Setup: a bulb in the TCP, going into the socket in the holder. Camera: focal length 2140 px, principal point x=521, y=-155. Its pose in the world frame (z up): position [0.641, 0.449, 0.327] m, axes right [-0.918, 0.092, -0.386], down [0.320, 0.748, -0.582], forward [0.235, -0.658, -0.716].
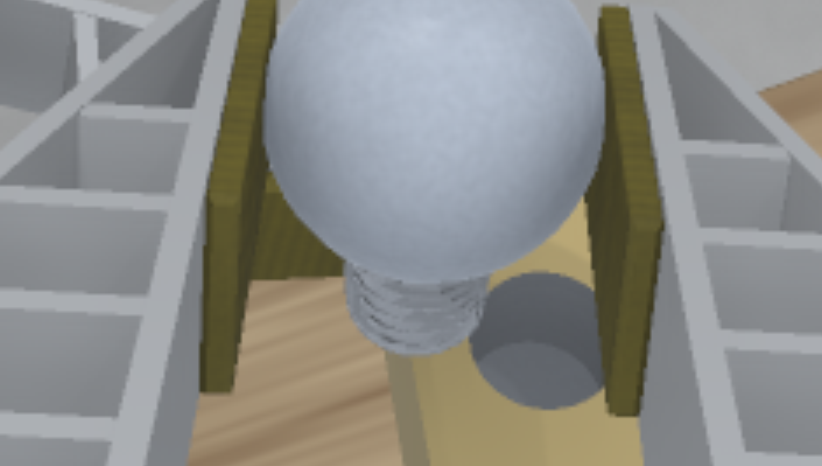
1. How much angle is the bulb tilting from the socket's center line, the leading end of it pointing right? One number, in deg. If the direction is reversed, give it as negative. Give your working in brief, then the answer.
Leading end at x=415, y=294
30 mm back along its center line: x=437, y=82
If it were straight, that would be at x=437, y=82
The difference has a component of 0.0 px left
At about 13.92 px/mm, that's 0.0 / 13.92 = 0.0 mm
Its tail end leans asin(0.0 / 30) = 0° that way
Answer: 0

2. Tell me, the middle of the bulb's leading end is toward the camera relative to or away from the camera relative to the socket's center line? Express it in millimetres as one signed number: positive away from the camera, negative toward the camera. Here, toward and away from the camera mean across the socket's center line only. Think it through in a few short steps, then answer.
Leading end at x=415, y=294, socket at x=545, y=339
Gap along the axis ≈ 1.3 mm
Pushed straight in, it lands at x=414, y=302
Its miss has a component of 16.1 px away from the camera
Scale that way ≈ 10.83 px/mm
Offset = 16.1 / 10.83 = 1.5 mm
Answer: 1.5

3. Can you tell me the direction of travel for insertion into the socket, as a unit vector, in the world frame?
[0.47, 0.00, -0.88]

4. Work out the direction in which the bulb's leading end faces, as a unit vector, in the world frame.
[0.47, 0.00, -0.88]

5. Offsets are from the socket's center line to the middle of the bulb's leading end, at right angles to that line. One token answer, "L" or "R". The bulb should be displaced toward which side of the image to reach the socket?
R

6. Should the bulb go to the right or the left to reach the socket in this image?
The right

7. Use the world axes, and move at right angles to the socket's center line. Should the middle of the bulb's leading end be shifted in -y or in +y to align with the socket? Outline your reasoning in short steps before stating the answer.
Move right ≈ 11.1 mm, along [-0.86, 0.21, -0.46]
Move away from the camera ≈ -1.5 mm, along [-0.19, -0.98, -0.10]
y: 11.1 × 0.21 + -1.5 × -0.98 = 3.8 mm
Answer: +y
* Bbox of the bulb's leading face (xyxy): [345, 234, 485, 358]
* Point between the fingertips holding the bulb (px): x=433, y=79
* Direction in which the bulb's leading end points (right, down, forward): [-0.09, 0.66, 0.74]
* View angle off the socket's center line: 29 degrees
